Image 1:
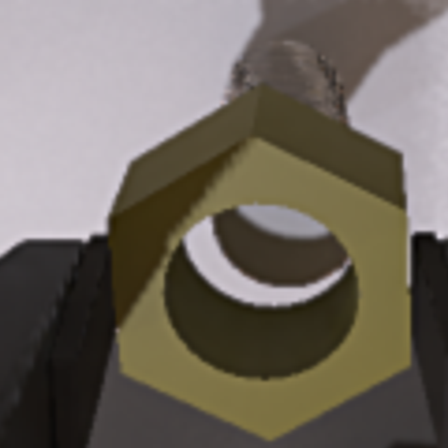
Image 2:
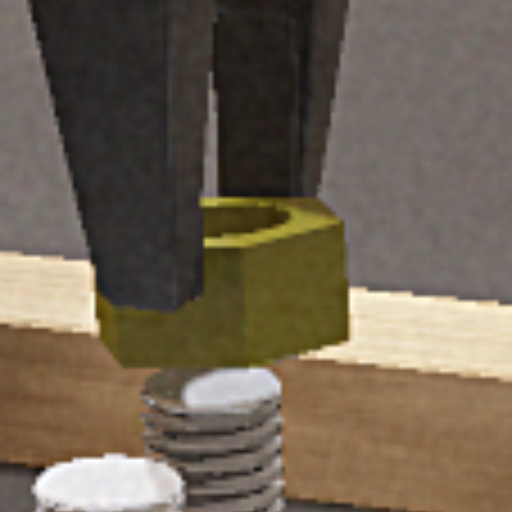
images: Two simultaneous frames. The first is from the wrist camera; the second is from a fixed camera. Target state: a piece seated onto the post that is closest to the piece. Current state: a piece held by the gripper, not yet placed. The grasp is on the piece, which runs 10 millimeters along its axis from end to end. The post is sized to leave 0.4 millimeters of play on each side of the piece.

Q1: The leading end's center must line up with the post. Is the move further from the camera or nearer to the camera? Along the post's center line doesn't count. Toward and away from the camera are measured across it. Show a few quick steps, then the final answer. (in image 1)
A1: Image 1: leading end at (270,226), post at (288,218)
Image 2: leading end at (223,341), post at (210,382)
Let g be the gap along the axis, d the offset away from image 1's camera, and s the offset to the right in image 1
s ≈ -1.3 mm
In image 1 it looks 0.5 mm out along the axis: 0.36 g + 0.93 d + 0.02 s = 0.5
In image 2 it looks 3.4 mm out along the axis: 0.95 g + 0.11 d - 0.3 s = 3.4
Solving: g = 3.2 mm, d = -0.7 mm
So: further
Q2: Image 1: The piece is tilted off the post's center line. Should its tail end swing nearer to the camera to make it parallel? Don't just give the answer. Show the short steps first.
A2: If it were straight, the piece would be seen about 21° from end-on
It's seen about 26° from end-on
Its tail end leans 26 - 21 = 5° further from the camera, so its leading end points nearer to the camera
So: yes
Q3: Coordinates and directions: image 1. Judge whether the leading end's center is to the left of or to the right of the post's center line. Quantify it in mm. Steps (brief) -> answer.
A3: Leading end at (270,226), post at (288,218)
Gap along the axis ≈ 3.3 mm
Pushed straight on, it lands at (270,210)
Its miss has a component of 17.8 px to the left
Scale that way ≈ 13.45 px/mm
Offset = 17.8 / 13.45 = 1.3 mm
So: left, 1.3 mm
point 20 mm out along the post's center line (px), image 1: (294,337)
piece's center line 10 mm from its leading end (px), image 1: (261,292)
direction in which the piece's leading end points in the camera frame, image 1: [0.01, -0.32, 0.95]
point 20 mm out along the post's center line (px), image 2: (204,151)
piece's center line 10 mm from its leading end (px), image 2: (215,223)
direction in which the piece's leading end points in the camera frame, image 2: [0.08, 0.97, 0.23]
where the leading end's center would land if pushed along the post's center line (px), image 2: (224,378)
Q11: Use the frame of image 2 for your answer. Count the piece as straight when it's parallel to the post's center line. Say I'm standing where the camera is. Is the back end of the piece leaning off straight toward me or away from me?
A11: Away
